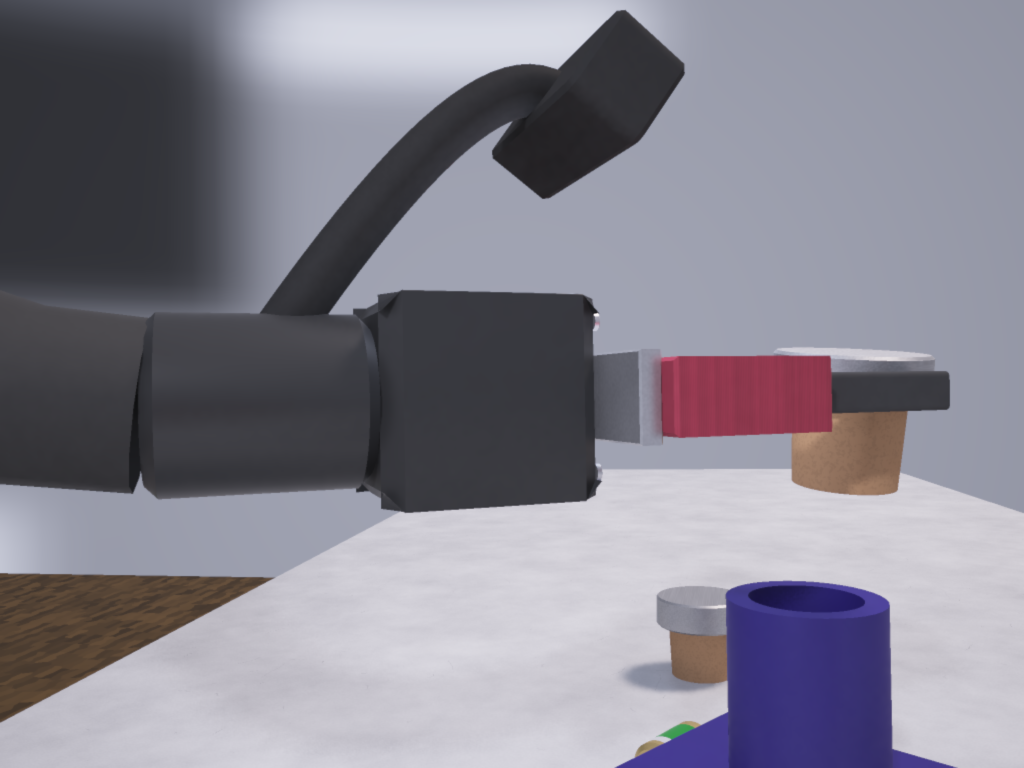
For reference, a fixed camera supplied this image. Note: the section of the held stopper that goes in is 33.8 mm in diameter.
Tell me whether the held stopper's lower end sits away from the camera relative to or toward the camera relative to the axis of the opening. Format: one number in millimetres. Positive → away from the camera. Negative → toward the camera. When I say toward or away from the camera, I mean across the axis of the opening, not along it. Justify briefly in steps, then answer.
Lower end at (843, 484), opening at (805, 598)
Gap along the axis ≈ 34.2 mm
Pushed straight in, it lands at (845, 591)
Its miss has a component of 9.2 px away from the camera
Scale that way ≈ 0.73 px/mm
Offset = 9.2 / 0.73 = 12.6 mm
=> 12.6
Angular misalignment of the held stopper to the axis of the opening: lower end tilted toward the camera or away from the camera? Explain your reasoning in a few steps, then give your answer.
If it were straight, the held stopper would be seen about 84° from end-on
It's seen about 79° from end-on
Its top leans 84 - 79 = 5° toward the camera, so its lower end points away from the camera
=> away
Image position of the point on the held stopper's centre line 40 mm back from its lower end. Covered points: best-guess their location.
(851, 359)
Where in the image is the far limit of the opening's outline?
(806, 585)
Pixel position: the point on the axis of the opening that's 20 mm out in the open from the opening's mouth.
(804, 533)
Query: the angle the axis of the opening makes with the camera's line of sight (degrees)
77 degrees
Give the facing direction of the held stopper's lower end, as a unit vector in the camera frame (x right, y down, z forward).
[-0.02, 0.99, 0.10]
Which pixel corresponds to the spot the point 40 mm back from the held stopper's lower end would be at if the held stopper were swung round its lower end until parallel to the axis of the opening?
(841, 359)
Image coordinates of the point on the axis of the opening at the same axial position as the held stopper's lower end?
(803, 487)
